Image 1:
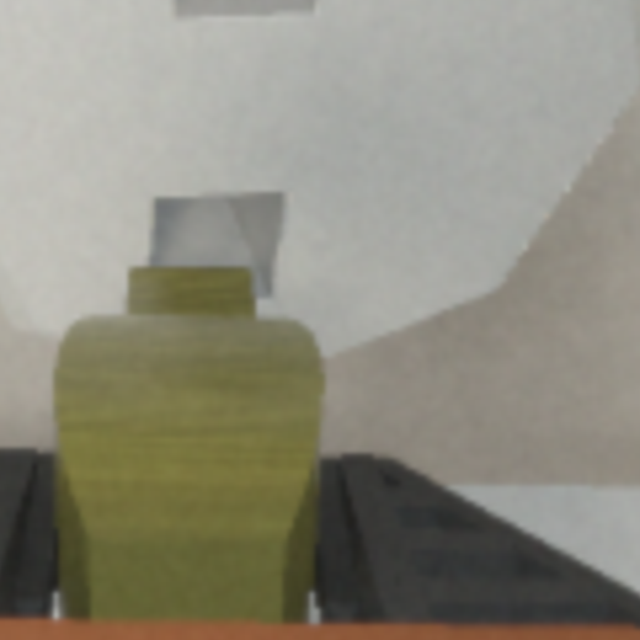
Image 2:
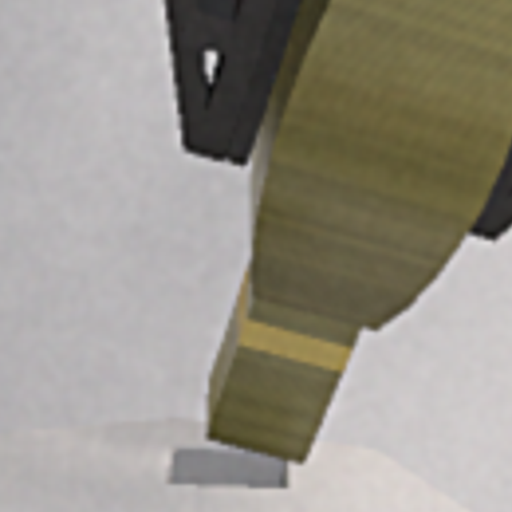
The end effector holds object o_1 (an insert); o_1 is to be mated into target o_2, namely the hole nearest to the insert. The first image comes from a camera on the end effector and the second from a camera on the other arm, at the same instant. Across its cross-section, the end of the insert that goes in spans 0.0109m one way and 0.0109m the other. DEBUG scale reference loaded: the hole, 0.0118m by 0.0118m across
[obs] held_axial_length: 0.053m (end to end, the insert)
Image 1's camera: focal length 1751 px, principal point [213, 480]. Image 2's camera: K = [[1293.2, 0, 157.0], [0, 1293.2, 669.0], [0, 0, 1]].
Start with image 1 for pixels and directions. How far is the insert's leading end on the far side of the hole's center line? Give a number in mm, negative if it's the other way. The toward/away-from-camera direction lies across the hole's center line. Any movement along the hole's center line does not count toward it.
4

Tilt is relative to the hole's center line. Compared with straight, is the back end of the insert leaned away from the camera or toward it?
Toward the camera

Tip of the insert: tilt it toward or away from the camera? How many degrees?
Toward, 20°

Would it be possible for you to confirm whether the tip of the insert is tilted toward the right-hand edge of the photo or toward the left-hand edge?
It is tilted toward the right-hand edge.

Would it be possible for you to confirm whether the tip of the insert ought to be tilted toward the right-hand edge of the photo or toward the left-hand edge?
It ought to be tilted toward the left-hand edge.

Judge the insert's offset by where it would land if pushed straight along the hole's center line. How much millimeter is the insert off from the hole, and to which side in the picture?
4 mm to the left

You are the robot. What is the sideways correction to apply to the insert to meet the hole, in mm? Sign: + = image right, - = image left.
+4 mm

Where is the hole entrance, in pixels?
[215, 252]

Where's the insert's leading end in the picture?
[190, 321]

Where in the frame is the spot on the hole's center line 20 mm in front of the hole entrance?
[276, 398]

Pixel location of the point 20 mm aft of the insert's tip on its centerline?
[188, 419]

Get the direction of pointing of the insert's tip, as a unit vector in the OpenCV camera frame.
[-0.01, -0.47, 0.88]

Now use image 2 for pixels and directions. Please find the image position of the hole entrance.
[228, 465]

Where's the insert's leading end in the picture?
[254, 424]

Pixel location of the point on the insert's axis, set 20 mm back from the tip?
[318, 255]

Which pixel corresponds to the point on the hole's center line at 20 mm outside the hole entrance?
[237, 268]

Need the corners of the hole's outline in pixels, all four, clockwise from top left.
[174, 445], [284, 449], [287, 487], [168, 483]

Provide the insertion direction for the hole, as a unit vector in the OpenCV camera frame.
[-0.02, 0.88, 0.47]

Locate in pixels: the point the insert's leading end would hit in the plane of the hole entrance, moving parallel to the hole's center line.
[252, 450]

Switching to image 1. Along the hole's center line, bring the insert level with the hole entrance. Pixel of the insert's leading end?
[182, 302]
